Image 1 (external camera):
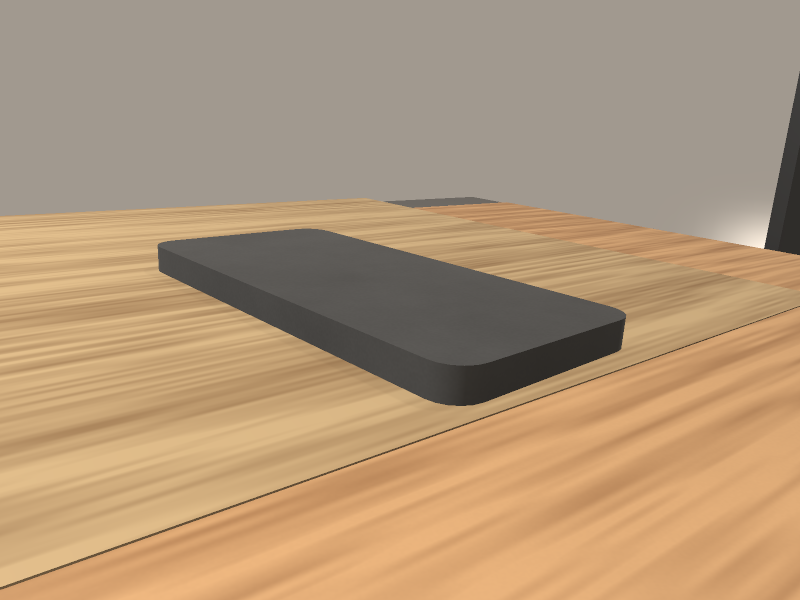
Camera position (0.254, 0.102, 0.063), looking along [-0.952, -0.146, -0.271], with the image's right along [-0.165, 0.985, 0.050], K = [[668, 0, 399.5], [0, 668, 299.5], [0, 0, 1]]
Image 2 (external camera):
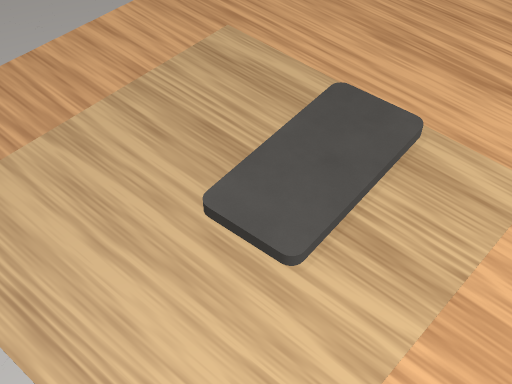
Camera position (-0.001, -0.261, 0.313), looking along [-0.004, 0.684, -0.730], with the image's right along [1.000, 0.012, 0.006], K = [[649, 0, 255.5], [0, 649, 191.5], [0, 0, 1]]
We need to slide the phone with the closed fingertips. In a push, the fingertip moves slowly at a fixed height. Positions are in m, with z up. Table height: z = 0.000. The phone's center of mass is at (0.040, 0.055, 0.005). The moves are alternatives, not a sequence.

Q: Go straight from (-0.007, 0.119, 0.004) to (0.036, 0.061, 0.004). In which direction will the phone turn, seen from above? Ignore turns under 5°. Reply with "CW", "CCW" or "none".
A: none

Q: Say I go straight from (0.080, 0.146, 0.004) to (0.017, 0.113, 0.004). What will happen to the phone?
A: It slides, and turns counterclockwise by about 25° (seen from above).

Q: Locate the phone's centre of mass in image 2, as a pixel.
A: (318, 163)

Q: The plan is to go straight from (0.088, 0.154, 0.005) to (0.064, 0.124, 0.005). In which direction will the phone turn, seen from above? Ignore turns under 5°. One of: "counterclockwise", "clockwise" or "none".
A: none

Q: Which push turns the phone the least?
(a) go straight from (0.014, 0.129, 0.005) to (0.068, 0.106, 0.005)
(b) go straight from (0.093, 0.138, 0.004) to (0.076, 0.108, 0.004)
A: (b)
